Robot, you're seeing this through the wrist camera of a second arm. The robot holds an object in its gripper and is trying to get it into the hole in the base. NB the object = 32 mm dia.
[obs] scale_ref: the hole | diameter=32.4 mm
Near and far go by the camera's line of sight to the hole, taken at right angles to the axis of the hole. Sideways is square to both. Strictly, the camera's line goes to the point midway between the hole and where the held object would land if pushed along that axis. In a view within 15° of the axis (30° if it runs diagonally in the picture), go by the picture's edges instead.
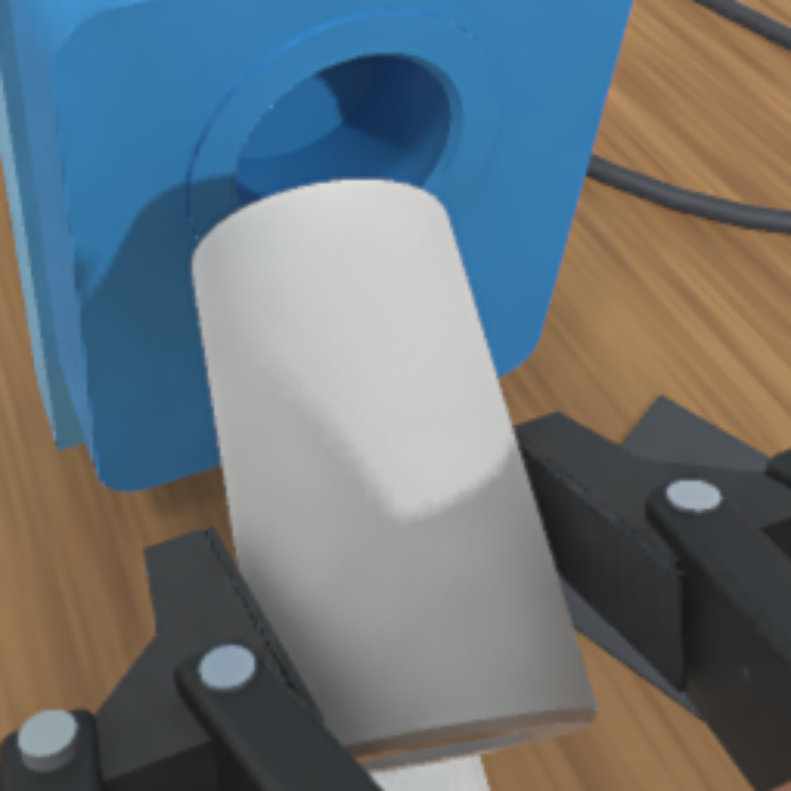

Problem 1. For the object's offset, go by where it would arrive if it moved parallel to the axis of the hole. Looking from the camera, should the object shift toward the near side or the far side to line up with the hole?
Far side
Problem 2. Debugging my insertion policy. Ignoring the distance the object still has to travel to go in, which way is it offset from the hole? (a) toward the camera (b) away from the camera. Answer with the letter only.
a
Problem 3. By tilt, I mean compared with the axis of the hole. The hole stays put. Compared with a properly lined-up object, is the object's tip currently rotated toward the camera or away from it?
The tip is rotated 10° toward the camera.
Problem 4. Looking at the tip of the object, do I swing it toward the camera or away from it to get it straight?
Away
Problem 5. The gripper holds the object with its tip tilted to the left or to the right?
The tip is tilted to the right.
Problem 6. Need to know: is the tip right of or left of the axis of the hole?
left
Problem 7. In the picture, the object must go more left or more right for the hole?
More right
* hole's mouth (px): (349, 161)
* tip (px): (320, 250)
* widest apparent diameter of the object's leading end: 260 px
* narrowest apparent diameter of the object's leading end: 118 px
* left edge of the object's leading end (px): (202, 288)
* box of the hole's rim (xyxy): [240, 61, 455, 251]
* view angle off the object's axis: 63°
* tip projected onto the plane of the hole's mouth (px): (273, 176)
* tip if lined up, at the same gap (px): (401, 232)
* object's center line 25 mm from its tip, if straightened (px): (417, 404)
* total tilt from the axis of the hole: 20°
